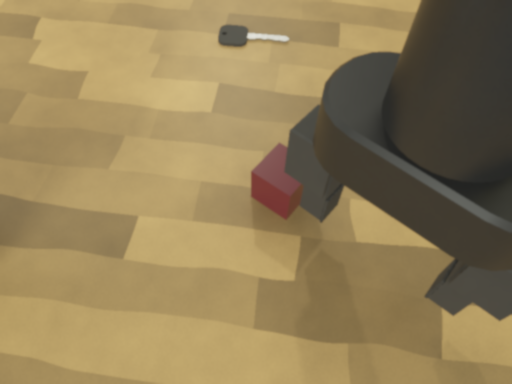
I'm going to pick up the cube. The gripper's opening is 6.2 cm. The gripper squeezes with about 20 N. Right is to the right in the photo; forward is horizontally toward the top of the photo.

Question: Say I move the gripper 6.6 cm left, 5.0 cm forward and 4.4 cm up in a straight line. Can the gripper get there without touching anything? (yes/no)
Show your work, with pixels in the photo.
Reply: Path of the gripper's tip: (378, 248) to (253, 116)
Height above the table: 2.0 cm to 6.4 cm
After 0.7 cm, a finger hits the cube at (290, 195).
Answer: no
